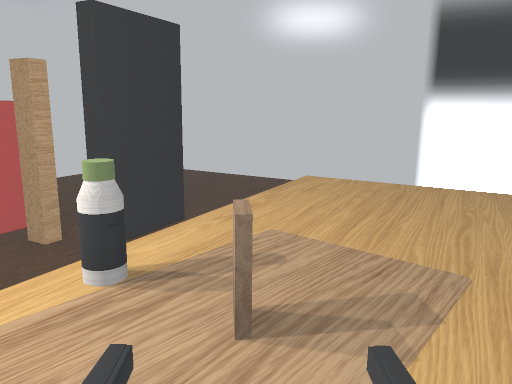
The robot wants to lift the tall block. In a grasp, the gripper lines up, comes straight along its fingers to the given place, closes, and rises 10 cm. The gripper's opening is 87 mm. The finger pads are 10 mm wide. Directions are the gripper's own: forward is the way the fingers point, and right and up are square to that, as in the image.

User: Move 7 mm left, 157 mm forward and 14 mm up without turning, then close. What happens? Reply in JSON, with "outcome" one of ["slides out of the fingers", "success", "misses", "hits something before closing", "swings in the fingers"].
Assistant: {"outcome": "success"}

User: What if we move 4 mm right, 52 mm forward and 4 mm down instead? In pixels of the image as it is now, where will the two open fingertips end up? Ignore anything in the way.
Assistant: (171, 300) and (345, 302)

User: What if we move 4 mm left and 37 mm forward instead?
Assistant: (147, 308) and (336, 309)
